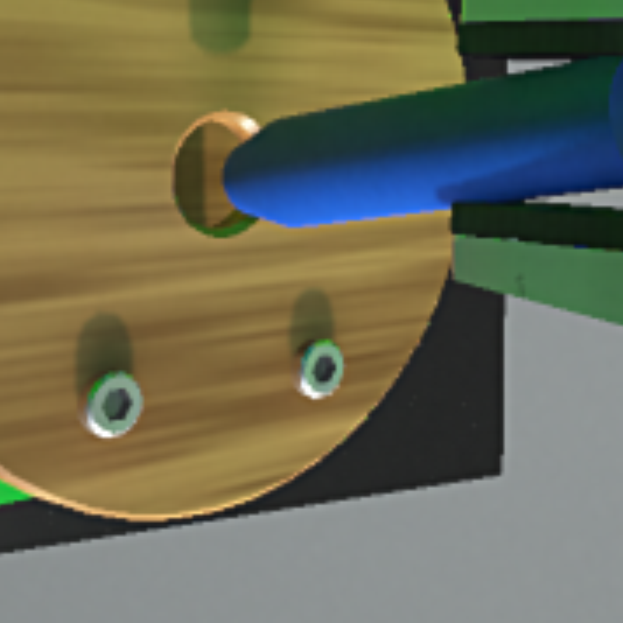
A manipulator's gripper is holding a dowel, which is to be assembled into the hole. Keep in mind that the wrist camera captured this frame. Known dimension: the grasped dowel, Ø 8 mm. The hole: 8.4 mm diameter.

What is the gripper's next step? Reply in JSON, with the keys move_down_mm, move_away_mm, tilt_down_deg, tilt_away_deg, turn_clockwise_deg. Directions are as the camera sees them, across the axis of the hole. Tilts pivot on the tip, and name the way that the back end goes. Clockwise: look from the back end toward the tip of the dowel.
{"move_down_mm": -0.1, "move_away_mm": 0.0, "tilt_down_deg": 8, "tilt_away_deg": 1, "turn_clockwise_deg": 0}
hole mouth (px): (224, 174)
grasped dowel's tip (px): (251, 178)
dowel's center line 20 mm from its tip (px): (440, 149)
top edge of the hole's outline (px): (229, 119)
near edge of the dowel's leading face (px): (222, 176)
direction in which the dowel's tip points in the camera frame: [-0.77, 0.11, 0.63]
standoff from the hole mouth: 3.2 mm
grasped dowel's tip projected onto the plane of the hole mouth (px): (224, 176)
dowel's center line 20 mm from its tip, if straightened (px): (442, 193)
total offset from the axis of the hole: 0.1 mm
